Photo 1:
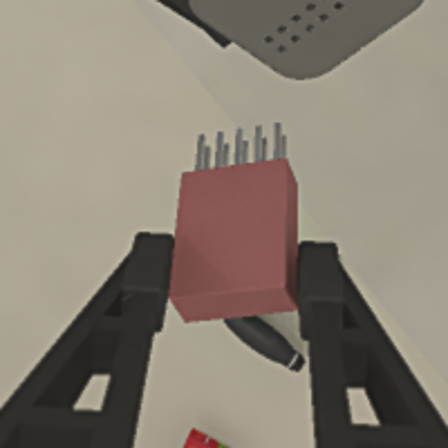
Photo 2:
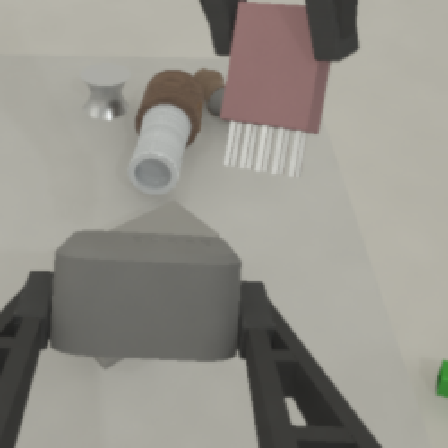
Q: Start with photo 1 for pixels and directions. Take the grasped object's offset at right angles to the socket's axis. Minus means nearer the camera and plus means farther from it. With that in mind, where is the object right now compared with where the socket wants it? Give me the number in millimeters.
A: +12 mm
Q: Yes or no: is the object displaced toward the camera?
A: No
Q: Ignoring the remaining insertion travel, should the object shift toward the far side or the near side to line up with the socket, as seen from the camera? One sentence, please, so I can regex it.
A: It should shift toward the near side.
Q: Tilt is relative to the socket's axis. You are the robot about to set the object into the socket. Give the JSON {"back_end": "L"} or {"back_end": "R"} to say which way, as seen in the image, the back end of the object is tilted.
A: {"back_end": "L"}
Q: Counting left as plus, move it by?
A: -13 mm
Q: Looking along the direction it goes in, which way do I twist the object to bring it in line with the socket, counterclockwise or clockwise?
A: Twist it 29° counterclockwise.
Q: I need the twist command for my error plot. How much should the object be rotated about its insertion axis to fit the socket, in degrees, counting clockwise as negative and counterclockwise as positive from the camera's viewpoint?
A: 29°
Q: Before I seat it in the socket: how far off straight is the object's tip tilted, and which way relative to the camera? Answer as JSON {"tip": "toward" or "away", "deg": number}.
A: {"tip": "toward", "deg": 3}
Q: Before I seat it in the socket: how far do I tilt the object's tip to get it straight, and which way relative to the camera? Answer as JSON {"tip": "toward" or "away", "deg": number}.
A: {"tip": "away", "deg": 3}
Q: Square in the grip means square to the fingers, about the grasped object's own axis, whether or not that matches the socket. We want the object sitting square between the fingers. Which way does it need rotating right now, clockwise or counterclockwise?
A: It needs rotating clockwise, by 18°.
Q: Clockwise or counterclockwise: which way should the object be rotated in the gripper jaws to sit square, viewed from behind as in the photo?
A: Clockwise
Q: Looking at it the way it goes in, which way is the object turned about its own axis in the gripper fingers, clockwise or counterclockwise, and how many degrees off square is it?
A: 18° counterclockwise
